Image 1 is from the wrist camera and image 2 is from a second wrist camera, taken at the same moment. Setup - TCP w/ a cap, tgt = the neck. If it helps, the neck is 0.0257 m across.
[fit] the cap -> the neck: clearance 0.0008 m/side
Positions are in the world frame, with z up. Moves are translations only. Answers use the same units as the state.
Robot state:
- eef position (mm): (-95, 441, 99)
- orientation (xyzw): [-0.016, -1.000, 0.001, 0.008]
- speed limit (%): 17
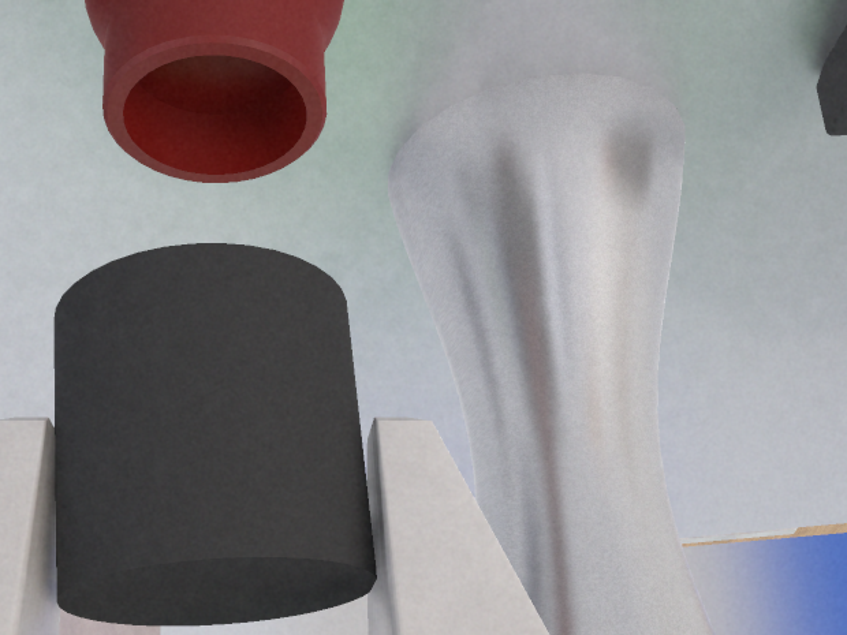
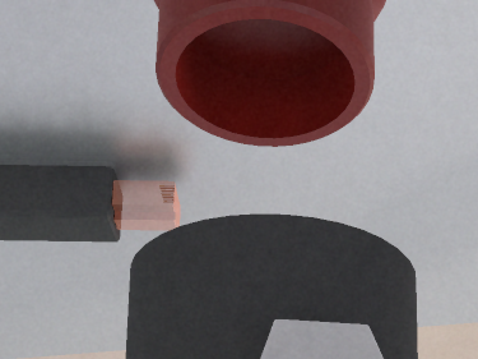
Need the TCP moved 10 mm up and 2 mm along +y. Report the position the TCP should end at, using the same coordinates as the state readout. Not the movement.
(-95, 443, 109)
